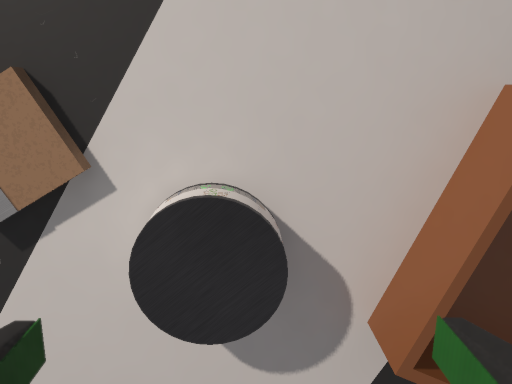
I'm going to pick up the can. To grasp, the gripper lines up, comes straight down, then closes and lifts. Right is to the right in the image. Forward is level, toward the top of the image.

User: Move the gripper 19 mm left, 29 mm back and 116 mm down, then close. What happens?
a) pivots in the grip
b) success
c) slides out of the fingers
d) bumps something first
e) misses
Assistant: b

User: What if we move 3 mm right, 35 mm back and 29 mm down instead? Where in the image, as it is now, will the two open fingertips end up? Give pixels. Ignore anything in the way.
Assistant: (102, 383) and (397, 380)

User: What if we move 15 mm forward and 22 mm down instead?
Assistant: (70, 252) and (408, 251)
